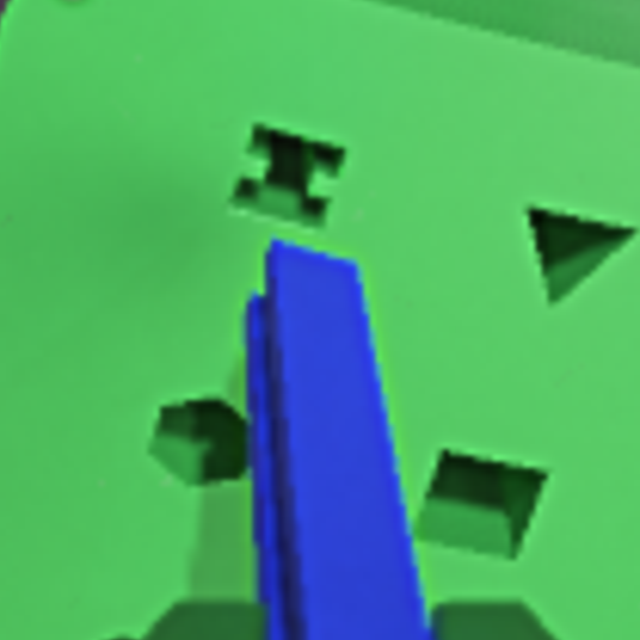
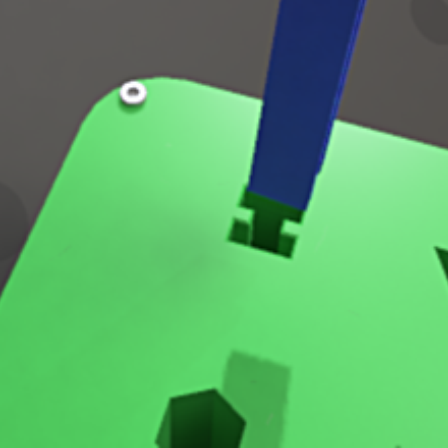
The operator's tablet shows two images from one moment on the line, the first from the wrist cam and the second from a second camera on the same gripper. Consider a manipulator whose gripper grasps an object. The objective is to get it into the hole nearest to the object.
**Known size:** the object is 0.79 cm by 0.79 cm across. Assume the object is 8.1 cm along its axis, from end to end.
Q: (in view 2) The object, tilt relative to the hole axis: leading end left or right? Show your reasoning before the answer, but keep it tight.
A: Leading end at (286, 175)
30 mm back along its center line: (318, 26)
If it were straight, that would be at (306, 22)
The difference has a component of 12.8 px right
At about 9.27 px/mm, that's 12.8 / 9.27 = 1.4 mm
Its rear end leans asin(1.4 / 30) = 3° that way, so its leading end points left
Answer: left
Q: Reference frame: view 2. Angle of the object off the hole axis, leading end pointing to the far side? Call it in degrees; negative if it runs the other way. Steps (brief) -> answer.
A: If it were straight, the object would be seen about 33° from end-on
It's seen about 33° from end-on
Its rear end leans 33 - 33 = 0°
Answer: 0
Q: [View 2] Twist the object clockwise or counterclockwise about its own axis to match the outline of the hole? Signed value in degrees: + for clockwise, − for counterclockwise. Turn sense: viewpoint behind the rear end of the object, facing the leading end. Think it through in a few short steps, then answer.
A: Across its leading end, its midline runs from (256, 164) to (315, 185)
Matched to the hole, that would run from (256, 166) to (316, 184)
So it's rolled about 3° clockwise
Answer: -3
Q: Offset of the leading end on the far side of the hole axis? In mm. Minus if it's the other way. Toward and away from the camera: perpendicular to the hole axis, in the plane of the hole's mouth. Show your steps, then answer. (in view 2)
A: View 2: leading end at (286, 175), hole at (267, 221)
View 1: leading end at (300, 288), hole at (287, 179)
Let g be the gap along the axis, d the offset away from view 2's camera, and s the offset to the right in view 2
s ≈ 1.7 mm
In view 2 it looks 5.9 mm out along the axis: 0.51 g + 0.86 d - 0.01 s = 5.9
In view 1 it looks 10.0 mm out along the axis: 0.34 g - 0.93 d + 0.1 s = 10.0
Solving: g = 18.2 mm, d = -3.9 mm
Answer: -3.9
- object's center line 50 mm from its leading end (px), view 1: (336, 589)
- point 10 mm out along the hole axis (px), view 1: (286, 215)
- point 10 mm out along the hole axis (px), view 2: (271, 182)
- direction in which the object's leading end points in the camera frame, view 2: [-0.07, 0.68, 0.73]
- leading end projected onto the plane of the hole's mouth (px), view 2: (276, 247)
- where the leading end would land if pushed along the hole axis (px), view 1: (300, 217)
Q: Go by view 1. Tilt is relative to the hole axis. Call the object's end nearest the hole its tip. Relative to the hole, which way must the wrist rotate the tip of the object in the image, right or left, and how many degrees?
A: Right, 3 degrees
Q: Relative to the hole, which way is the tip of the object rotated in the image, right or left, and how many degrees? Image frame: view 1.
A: Left, 3 degrees
